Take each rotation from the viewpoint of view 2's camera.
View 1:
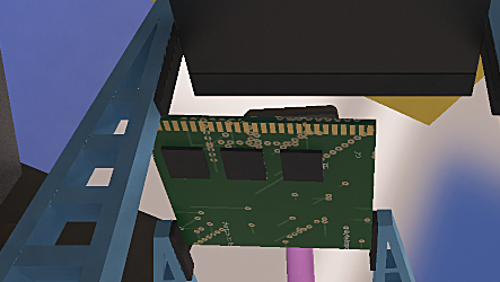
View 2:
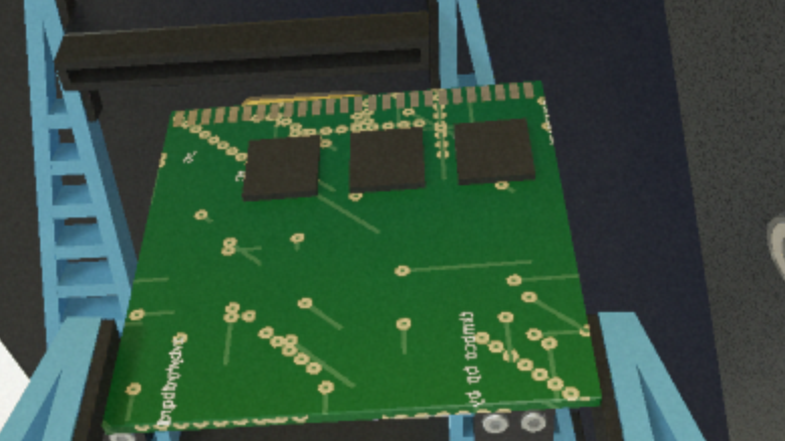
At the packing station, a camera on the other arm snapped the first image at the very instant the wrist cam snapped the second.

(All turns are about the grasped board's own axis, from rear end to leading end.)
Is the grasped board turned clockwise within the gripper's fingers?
No
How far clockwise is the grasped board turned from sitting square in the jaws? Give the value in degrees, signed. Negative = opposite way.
-5
